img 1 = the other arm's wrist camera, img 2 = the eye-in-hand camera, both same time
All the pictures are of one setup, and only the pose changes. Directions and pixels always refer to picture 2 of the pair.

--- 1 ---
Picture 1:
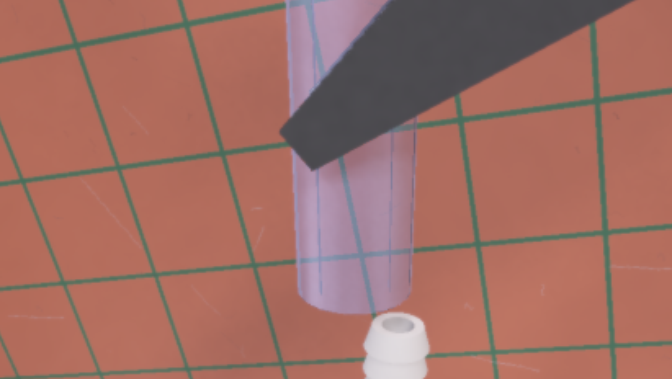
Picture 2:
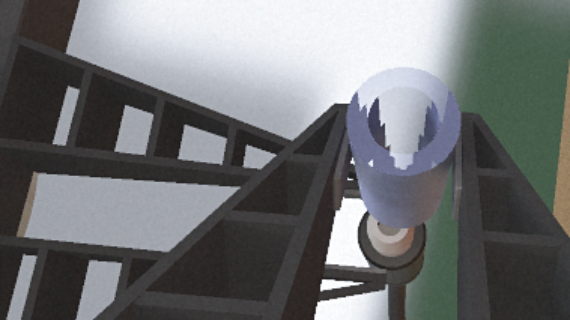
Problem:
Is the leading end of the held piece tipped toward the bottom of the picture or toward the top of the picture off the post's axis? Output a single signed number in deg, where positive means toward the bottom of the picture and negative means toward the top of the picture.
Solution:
2
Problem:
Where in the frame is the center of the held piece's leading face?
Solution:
(401, 187)
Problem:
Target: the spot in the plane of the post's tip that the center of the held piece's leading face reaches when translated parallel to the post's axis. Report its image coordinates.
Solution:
(402, 191)
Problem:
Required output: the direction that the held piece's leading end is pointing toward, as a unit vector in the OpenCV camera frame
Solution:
[0.01, 0.40, 0.92]

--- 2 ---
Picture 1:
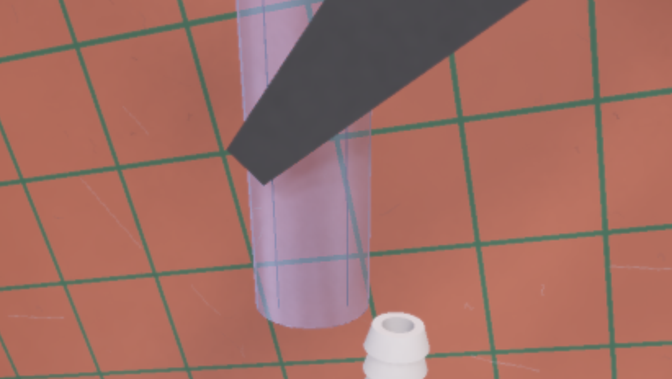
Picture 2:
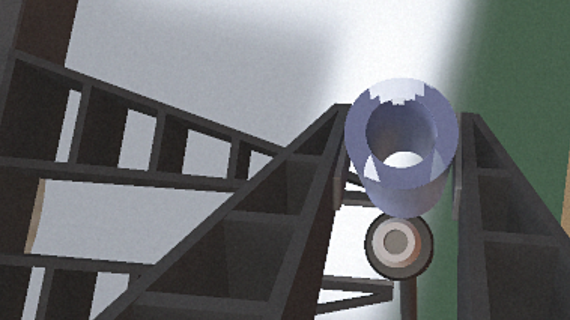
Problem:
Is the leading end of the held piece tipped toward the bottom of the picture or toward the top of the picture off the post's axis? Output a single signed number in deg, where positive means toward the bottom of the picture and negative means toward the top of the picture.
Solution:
2
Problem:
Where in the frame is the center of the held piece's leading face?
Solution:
(404, 176)
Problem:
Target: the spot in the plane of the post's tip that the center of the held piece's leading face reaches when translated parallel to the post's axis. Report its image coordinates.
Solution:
(405, 177)
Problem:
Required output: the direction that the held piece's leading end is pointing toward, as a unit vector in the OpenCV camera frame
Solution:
[0.03, 0.31, 0.95]

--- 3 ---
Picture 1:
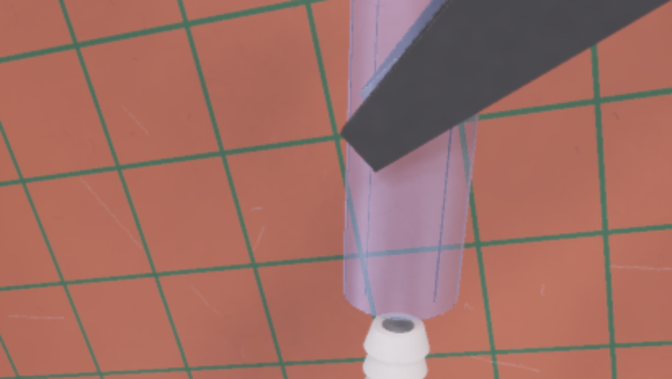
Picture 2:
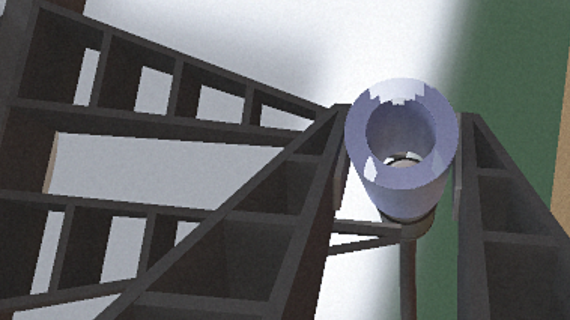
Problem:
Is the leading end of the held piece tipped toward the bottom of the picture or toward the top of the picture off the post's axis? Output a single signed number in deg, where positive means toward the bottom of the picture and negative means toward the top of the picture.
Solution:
0
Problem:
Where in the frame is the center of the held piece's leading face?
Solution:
(404, 176)
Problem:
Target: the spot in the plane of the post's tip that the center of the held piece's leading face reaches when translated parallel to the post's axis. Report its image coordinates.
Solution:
(405, 180)
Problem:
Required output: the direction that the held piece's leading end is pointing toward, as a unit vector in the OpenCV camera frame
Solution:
[0.03, 0.31, 0.95]

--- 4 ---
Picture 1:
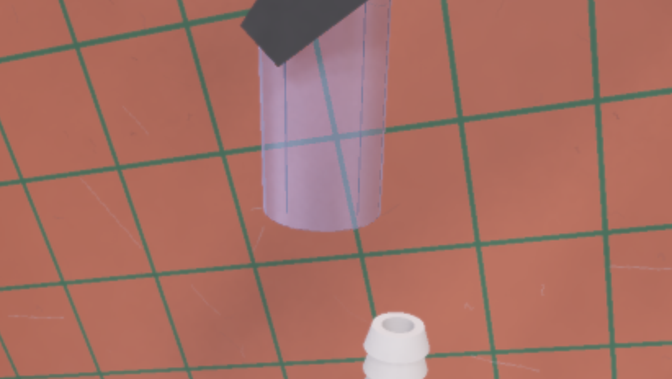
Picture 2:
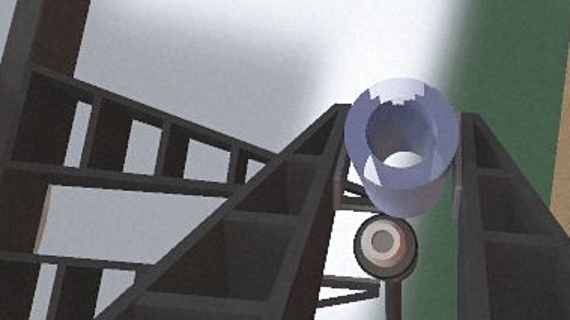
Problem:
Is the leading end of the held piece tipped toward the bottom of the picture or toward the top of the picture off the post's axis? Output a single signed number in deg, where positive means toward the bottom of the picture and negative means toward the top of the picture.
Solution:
0
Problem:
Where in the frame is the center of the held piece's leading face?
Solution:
(404, 176)
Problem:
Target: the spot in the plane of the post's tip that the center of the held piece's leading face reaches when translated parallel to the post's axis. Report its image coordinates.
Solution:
(405, 187)
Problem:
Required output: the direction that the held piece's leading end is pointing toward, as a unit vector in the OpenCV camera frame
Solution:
[0.03, 0.31, 0.95]

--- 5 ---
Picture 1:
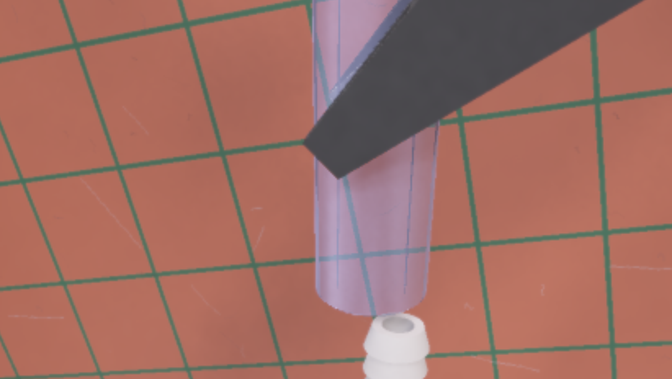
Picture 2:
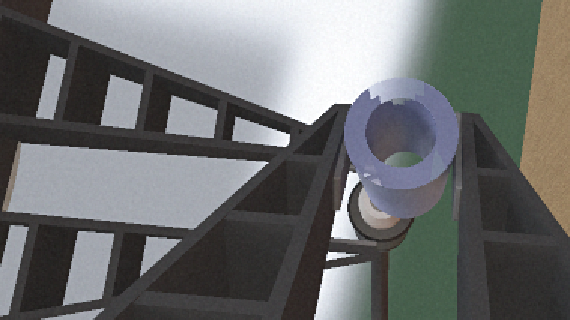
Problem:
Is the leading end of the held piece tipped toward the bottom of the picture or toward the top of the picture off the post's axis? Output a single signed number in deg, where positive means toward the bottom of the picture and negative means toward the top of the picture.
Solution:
1
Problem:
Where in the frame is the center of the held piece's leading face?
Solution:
(404, 176)
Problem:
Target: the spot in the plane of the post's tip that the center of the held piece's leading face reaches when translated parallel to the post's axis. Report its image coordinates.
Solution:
(404, 179)
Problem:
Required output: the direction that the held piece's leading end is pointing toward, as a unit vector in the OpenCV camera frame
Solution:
[0.03, 0.31, 0.95]

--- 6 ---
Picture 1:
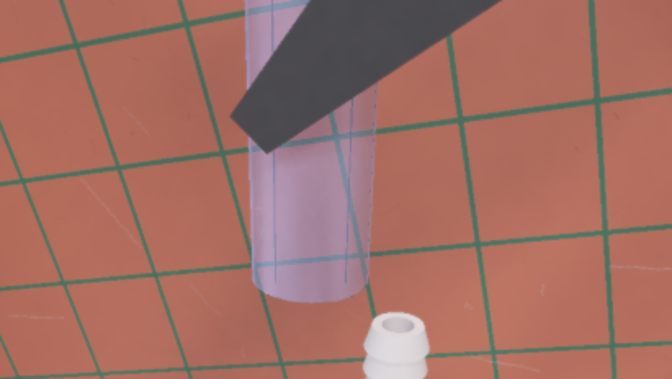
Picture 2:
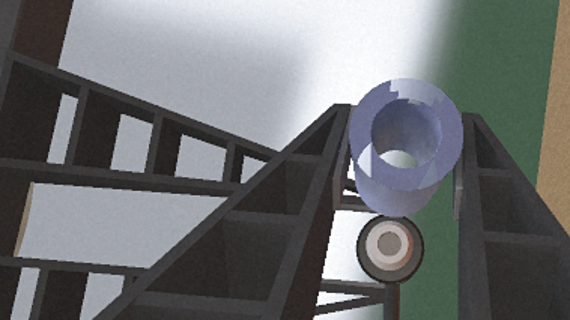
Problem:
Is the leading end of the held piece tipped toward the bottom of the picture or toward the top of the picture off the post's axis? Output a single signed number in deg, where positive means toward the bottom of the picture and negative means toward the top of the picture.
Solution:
0
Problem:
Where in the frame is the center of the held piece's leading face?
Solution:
(395, 175)
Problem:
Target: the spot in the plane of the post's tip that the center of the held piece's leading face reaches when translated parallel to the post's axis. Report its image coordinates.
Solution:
(395, 180)
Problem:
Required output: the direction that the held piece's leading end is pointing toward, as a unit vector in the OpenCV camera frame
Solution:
[-0.03, 0.30, 0.95]
